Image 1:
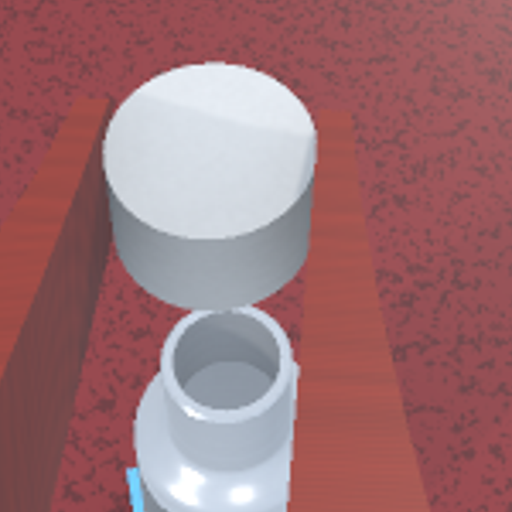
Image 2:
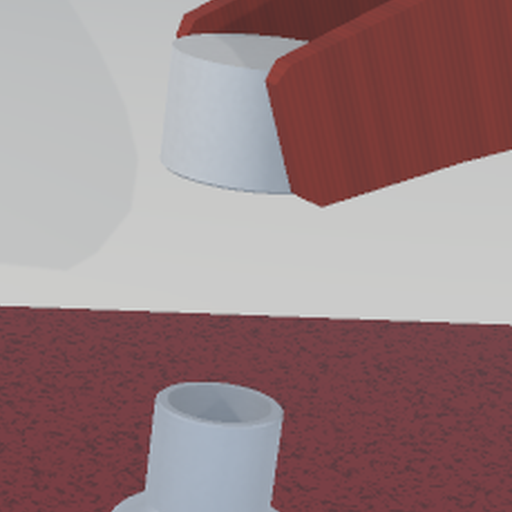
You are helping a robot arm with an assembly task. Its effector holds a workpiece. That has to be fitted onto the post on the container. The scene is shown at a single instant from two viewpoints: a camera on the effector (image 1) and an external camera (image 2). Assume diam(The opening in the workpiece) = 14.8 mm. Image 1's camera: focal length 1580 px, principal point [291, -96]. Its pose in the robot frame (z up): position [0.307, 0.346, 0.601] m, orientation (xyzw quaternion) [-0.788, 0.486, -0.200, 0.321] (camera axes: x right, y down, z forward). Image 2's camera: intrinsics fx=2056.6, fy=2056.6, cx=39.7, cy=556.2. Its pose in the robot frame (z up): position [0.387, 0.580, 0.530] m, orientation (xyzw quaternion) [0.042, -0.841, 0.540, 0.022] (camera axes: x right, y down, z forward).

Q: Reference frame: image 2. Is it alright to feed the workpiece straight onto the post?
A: Yes. It's lined up and straight, so guide it straight on.
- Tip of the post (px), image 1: [226, 359]
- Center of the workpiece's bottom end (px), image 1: [214, 223]
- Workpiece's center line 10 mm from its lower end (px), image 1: [210, 155]
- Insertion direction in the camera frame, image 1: [0.00, 0.70, 0.71]
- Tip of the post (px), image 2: [219, 403]
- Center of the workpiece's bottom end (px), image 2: [250, 170]
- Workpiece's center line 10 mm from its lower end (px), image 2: [264, 65]
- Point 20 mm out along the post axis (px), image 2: [244, 209]
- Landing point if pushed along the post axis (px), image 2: [221, 404]
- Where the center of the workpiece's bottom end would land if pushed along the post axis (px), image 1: [222, 359]
